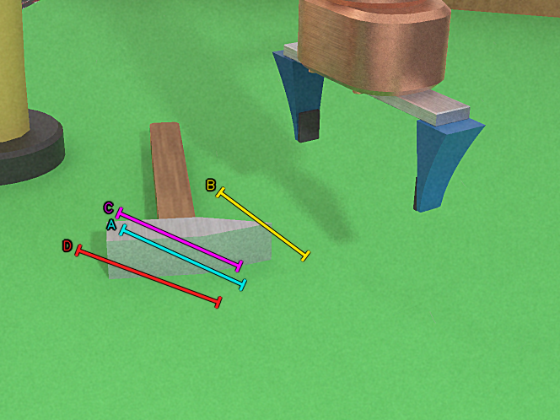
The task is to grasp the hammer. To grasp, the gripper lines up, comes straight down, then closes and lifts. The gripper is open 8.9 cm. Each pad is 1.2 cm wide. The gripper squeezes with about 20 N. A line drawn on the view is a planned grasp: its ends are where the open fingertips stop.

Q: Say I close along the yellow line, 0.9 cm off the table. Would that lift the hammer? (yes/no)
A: no
